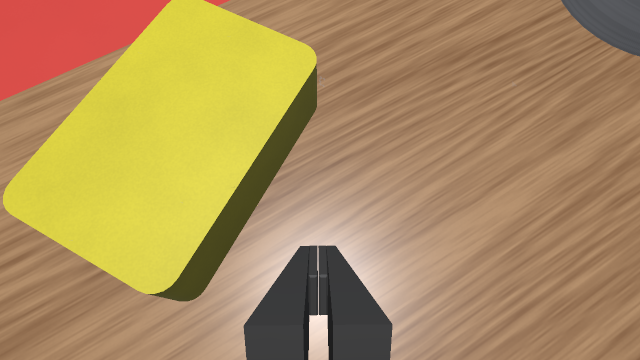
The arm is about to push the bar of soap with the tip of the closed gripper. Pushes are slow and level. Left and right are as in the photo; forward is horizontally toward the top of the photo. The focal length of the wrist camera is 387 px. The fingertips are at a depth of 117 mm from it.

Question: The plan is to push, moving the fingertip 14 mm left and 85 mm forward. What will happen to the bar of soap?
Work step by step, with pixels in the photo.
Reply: The push goes from (318, 263) to (282, 39).
In the photo, it goes mostly up.
The center of mass is at (185, 141).
The push's line passes right of the center of mass.
Pushing up, right of the center of mass, turns it counterclockwise.
Answer: It slides, and turns counterclockwise by about 20° (seen from above).

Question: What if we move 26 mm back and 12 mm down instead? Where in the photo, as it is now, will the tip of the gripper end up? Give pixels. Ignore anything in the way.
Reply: (317, 353)
